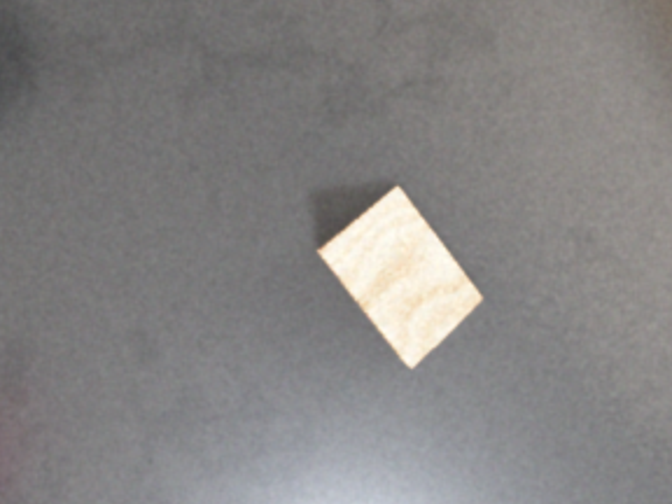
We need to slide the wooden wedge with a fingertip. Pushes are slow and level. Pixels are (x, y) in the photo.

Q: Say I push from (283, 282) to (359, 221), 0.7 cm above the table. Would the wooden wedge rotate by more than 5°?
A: Yes.

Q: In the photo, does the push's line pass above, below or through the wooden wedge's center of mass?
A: Above it

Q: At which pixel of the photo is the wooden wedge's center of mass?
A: (392, 283)

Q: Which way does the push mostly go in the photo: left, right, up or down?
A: right
